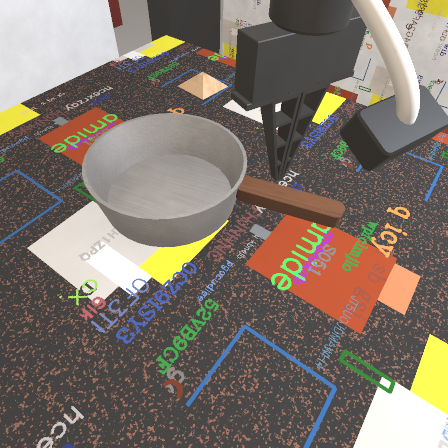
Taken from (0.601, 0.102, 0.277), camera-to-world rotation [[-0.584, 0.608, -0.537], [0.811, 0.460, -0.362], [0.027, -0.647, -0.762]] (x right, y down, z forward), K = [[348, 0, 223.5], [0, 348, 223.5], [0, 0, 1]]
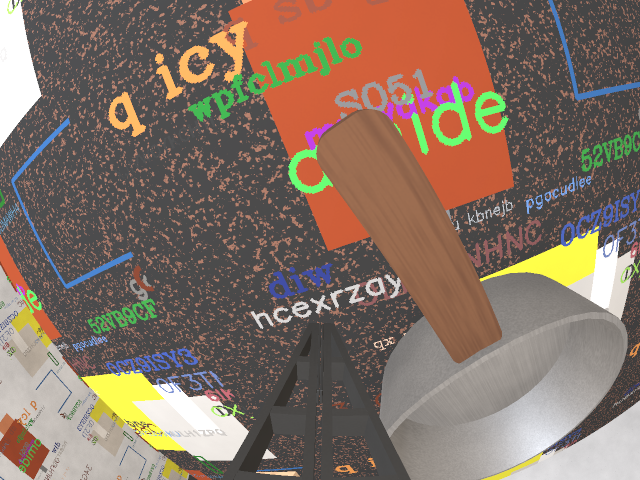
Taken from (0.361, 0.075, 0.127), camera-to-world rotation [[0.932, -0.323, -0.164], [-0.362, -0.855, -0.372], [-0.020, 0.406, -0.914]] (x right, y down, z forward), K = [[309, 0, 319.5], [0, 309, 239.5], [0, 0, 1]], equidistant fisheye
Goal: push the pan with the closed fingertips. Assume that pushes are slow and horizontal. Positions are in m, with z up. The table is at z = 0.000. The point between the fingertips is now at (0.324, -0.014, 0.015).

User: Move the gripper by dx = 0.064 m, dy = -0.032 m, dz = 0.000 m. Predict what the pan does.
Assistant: It slides, and turns clockwise by about 15° (seen from above).

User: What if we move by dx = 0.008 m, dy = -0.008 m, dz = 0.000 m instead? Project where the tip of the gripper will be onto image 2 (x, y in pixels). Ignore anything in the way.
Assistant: (343, 336)

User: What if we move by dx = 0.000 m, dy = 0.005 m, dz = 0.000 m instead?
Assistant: (317, 322)
